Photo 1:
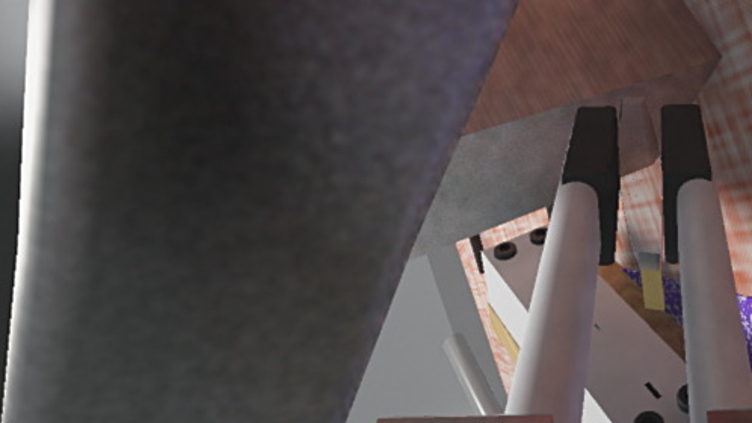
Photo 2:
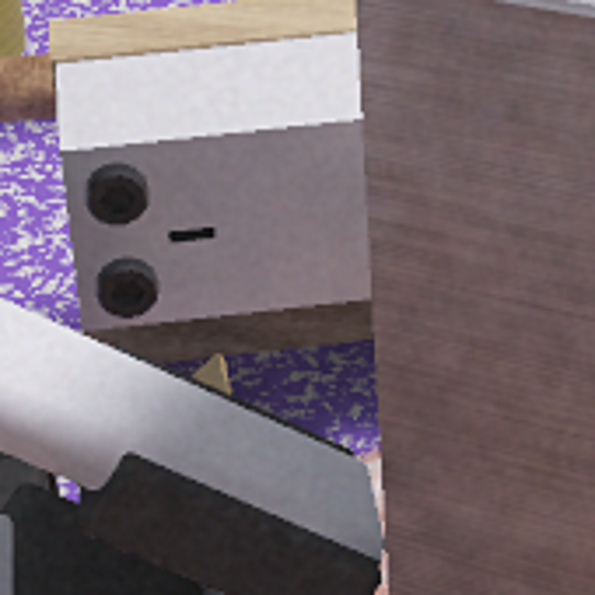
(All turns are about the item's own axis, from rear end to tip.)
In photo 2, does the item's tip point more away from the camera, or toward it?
away
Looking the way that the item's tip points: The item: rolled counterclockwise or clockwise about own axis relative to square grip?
clockwise
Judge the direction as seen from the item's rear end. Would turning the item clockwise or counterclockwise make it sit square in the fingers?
counterclockwise
